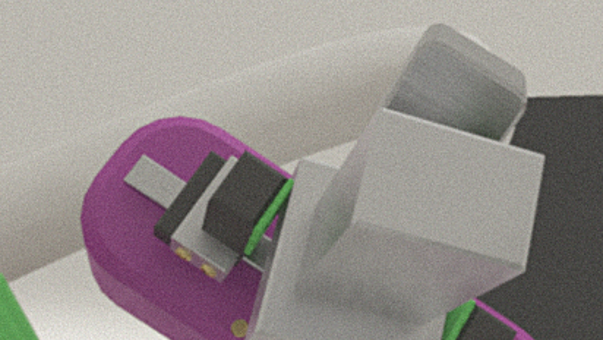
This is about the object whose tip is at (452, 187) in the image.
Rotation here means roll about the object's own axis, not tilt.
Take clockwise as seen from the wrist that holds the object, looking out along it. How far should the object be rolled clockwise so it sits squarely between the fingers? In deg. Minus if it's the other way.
-19
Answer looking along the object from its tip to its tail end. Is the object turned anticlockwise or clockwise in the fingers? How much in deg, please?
anticlockwise, 19 degrees
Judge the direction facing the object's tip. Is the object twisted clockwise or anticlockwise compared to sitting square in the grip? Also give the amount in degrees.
anticlockwise, 19 degrees
